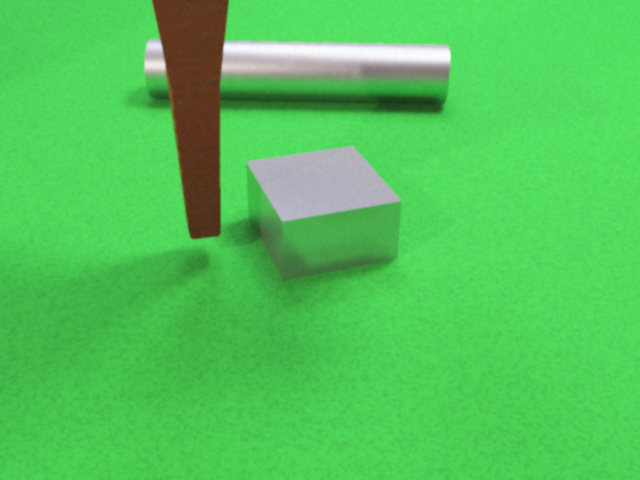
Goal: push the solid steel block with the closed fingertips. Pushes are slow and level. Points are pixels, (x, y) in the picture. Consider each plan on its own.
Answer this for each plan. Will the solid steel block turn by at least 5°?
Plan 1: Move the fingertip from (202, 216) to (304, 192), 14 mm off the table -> Yes
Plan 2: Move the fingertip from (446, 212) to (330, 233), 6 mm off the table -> Yes
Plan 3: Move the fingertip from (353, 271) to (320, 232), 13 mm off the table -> Yes
